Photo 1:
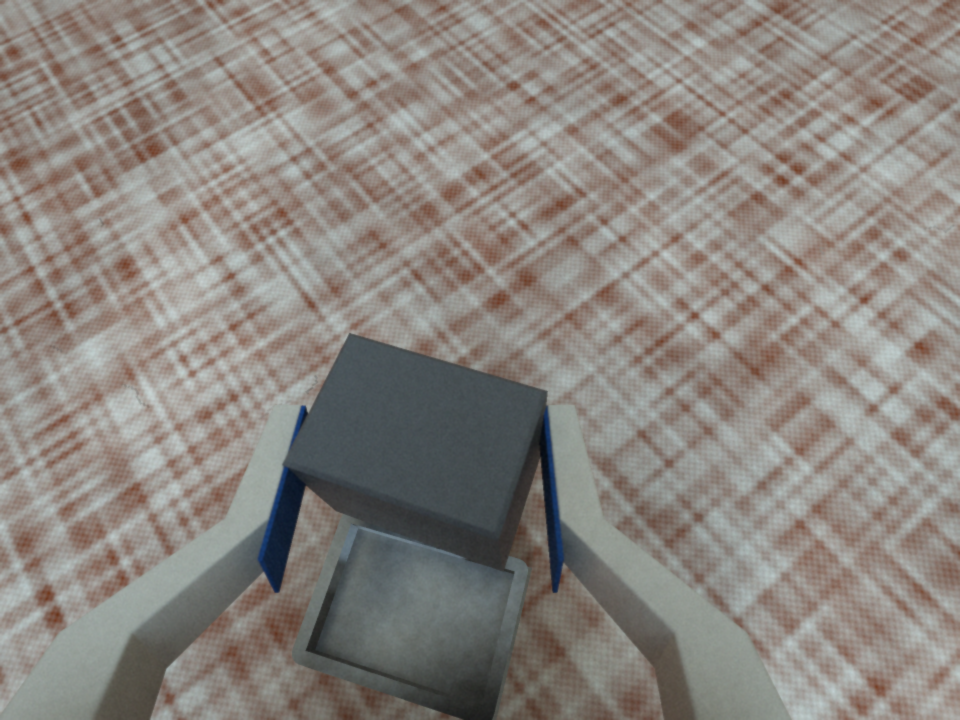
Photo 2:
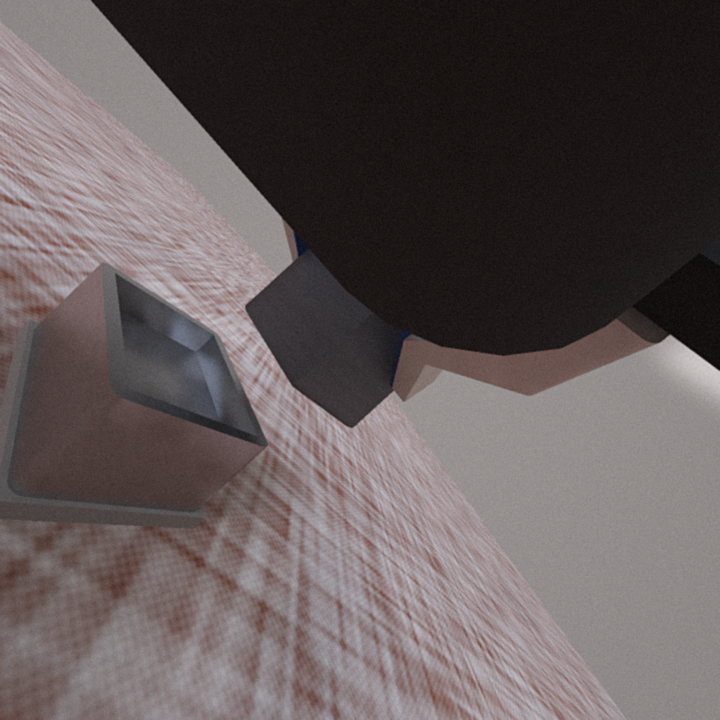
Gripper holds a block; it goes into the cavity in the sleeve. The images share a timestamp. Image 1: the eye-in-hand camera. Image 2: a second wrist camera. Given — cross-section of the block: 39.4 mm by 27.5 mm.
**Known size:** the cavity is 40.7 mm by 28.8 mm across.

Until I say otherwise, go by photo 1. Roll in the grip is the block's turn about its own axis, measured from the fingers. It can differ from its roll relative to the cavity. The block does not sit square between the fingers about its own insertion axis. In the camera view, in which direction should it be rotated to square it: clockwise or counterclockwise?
Counterclockwise
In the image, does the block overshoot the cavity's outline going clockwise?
Yes.
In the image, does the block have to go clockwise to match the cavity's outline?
No.
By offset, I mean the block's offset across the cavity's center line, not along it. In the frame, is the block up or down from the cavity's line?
It's up from the line in the frame.
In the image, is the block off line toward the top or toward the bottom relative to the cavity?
Toward the top
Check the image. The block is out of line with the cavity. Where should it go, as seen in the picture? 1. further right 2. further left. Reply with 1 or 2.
2
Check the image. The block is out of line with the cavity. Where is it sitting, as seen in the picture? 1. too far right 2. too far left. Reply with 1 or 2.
1
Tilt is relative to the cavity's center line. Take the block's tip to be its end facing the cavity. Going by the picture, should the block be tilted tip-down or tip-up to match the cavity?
tip-up
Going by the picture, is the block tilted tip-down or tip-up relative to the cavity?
tip-down
